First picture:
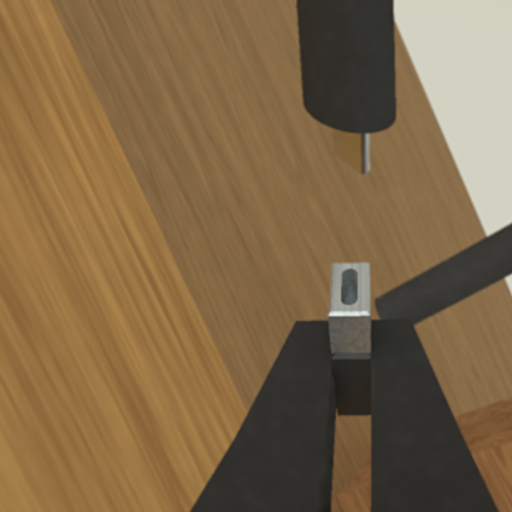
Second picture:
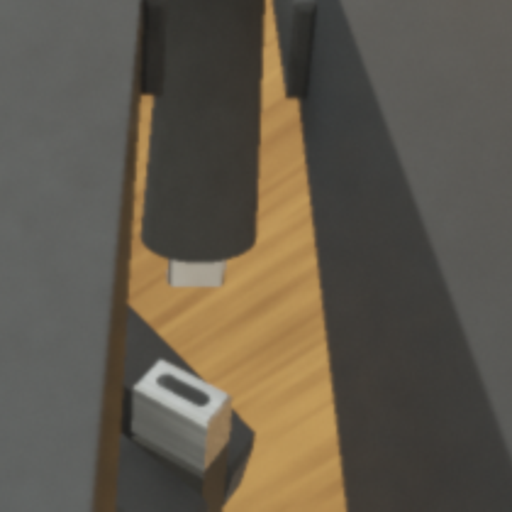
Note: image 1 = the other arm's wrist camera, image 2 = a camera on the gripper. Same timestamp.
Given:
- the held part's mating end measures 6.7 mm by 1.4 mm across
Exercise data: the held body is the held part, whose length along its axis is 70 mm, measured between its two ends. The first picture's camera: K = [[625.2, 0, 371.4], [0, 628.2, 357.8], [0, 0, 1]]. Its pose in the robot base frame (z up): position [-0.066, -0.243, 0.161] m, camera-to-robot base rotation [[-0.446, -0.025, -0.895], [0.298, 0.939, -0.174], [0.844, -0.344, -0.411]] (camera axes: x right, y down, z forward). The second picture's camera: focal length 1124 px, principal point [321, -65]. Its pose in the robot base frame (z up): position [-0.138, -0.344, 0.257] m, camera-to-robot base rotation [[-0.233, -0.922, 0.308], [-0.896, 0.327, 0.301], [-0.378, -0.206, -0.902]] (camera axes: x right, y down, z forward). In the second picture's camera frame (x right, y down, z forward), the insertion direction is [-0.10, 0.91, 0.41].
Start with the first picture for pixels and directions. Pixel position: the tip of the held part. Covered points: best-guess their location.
[351, 161]

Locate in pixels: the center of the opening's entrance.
[349, 286]

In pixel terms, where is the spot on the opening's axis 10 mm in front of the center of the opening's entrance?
[346, 227]

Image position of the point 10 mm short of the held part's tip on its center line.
[347, 78]

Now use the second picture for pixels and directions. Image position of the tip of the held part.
[196, 282]

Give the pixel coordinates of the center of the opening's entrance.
[183, 389]

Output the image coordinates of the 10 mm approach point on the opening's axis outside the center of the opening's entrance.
[186, 328]

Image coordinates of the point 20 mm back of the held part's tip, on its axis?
[205, 139]

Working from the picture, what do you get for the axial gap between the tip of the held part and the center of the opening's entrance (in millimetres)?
18.4

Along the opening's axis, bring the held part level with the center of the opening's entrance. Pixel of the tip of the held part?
[188, 400]

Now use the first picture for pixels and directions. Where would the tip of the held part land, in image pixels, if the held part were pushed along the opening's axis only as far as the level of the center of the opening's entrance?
[356, 279]

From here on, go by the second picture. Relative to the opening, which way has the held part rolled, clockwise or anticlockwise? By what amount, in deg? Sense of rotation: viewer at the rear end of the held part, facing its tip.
35 degrees anticlockwise

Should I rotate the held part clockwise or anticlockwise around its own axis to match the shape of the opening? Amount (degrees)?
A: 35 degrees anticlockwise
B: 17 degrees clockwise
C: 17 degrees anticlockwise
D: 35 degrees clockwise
D

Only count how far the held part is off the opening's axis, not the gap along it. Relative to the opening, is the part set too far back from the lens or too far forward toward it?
Too far forward toward the lens, 1.6 mm.

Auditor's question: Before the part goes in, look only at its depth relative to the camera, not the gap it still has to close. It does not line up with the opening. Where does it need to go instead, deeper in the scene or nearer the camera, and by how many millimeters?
Deeper in the scene, 1.6 mm

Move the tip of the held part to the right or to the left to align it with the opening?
left

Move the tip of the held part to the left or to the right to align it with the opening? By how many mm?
0.8 mm left
